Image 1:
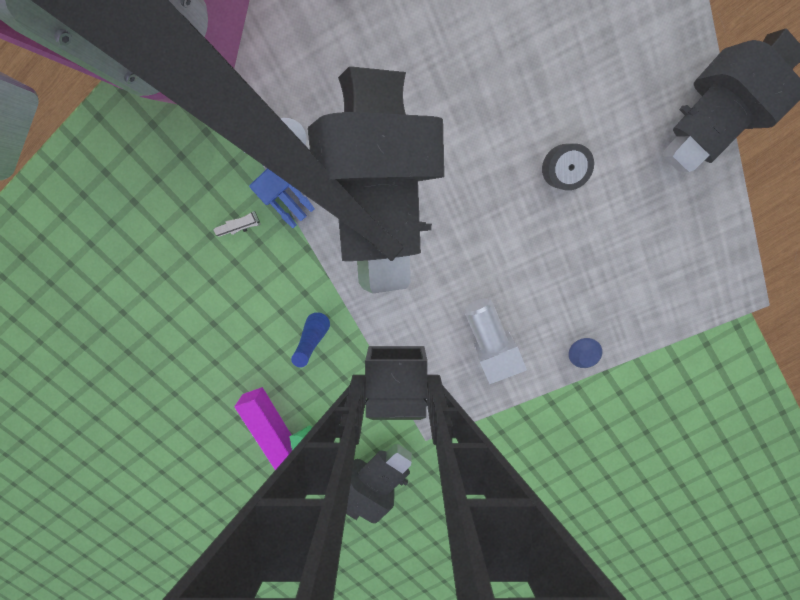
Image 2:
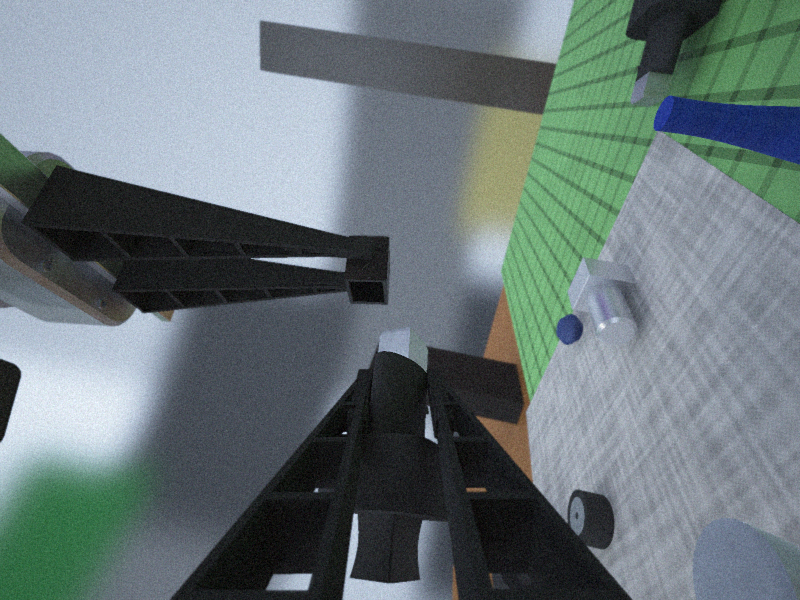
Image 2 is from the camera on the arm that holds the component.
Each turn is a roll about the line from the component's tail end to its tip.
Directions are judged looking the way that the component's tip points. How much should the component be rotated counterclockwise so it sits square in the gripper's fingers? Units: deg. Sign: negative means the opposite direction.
-25

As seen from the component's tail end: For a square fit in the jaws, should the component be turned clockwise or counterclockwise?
clockwise

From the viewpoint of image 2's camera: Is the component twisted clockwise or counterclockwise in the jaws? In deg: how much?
25° counterclockwise

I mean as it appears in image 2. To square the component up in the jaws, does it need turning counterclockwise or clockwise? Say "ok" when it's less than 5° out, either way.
clockwise
